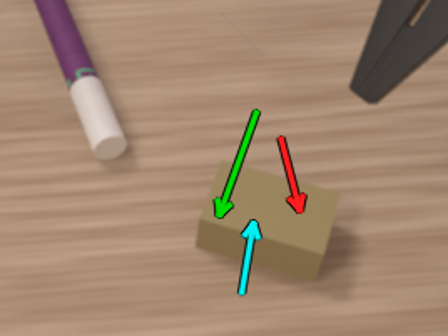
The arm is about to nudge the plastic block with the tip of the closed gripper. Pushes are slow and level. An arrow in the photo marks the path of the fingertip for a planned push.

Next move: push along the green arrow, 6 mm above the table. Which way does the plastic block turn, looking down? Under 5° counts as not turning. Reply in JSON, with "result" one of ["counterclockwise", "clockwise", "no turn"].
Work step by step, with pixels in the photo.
The push goes from (256, 112) to (219, 215).
In the photo, it goes mostly down.
The center of mass is at (267, 220). Projected to the push's height, it's at (265, 226).
The push's line passes left of the center of mass.
Pushing down, left of the center of mass, turns it counterclockwise.
Answer: {"result": "counterclockwise"}
